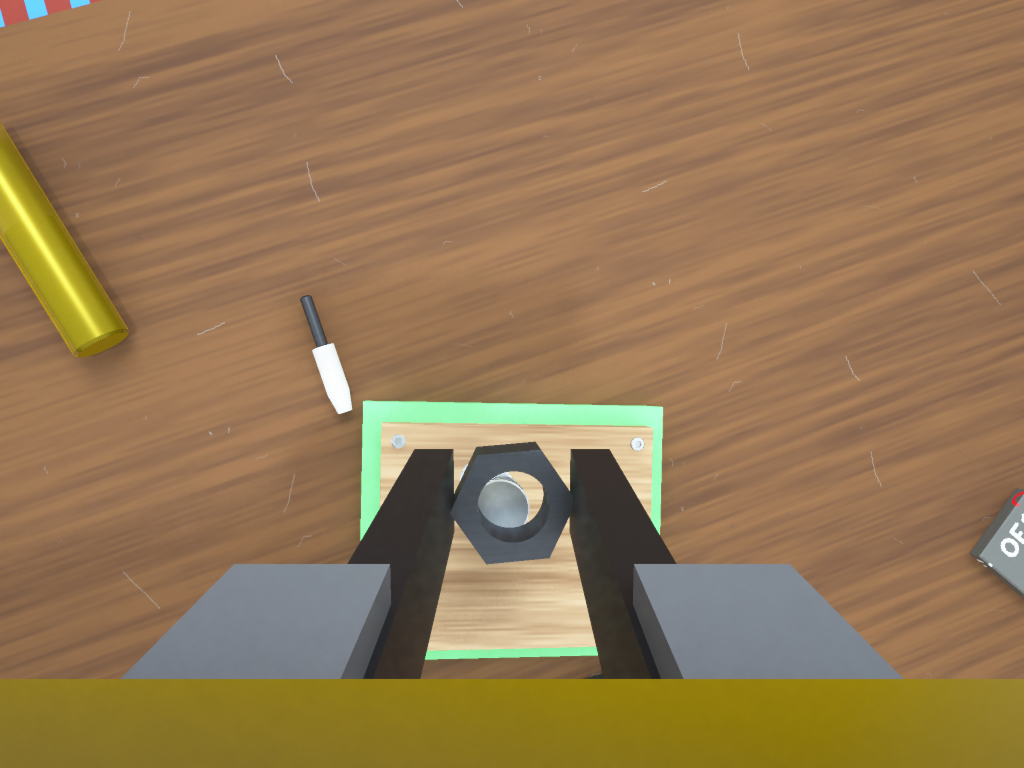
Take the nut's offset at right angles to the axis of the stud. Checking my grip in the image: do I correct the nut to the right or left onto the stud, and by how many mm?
Left, 2.0 mm
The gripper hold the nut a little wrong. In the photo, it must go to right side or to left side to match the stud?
Left side
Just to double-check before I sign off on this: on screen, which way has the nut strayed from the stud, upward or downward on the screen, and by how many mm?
Upward, 4.5 mm
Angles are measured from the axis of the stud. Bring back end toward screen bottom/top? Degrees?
Toward screen top, 3.1°
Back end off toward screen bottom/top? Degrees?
Toward screen bottom, 3.1°
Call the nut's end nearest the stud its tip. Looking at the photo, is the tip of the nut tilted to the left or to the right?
To the right.
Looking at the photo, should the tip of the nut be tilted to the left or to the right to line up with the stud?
To the left.
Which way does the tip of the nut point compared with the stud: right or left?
Right
